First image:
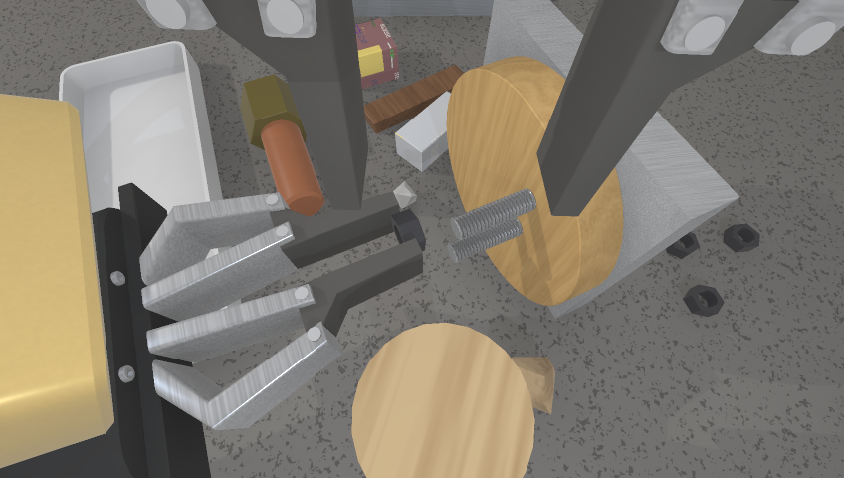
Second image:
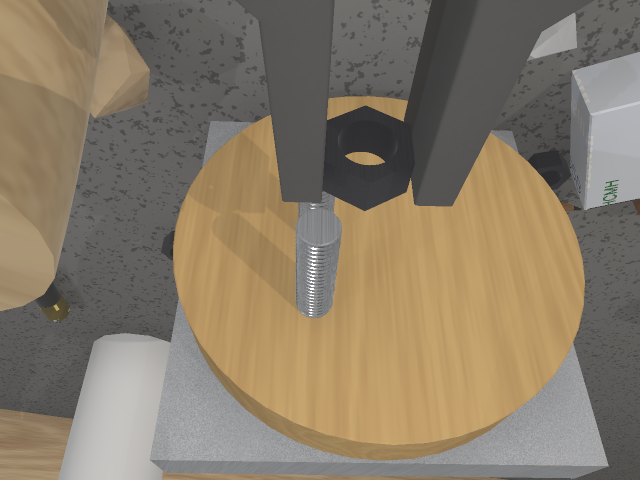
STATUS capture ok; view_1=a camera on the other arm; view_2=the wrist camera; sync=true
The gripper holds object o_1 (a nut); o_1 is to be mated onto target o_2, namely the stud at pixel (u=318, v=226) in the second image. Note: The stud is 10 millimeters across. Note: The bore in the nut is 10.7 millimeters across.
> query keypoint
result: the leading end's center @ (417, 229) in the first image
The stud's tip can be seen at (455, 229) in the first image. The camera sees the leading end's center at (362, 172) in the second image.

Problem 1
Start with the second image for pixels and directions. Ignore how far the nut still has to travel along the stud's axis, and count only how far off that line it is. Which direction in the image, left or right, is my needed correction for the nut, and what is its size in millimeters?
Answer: Left, 7.5 mm

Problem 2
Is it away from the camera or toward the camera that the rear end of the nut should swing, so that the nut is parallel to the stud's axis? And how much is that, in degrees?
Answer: Away, 1.8°

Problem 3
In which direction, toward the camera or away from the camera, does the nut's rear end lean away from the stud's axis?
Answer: Toward

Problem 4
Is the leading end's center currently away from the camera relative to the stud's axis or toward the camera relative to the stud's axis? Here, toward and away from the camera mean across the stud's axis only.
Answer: Away

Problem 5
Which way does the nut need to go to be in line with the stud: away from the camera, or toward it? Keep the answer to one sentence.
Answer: It needs to go toward the camera.

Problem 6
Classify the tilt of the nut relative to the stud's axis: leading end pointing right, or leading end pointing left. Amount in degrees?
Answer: 0.0°

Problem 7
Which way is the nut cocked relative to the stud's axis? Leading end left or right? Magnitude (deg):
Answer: 0.0°
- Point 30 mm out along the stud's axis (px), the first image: (386, 257)
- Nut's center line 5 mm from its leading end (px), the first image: (406, 233)
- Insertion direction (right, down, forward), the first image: [0.91, -0.37, 0.17]
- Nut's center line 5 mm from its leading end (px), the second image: (365, 155)
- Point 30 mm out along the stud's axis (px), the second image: (325, 117)
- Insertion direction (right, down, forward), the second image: [-0.04, 0.56, 0.83]
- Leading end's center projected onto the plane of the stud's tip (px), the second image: (356, 213)
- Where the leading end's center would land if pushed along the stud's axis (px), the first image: (446, 218)
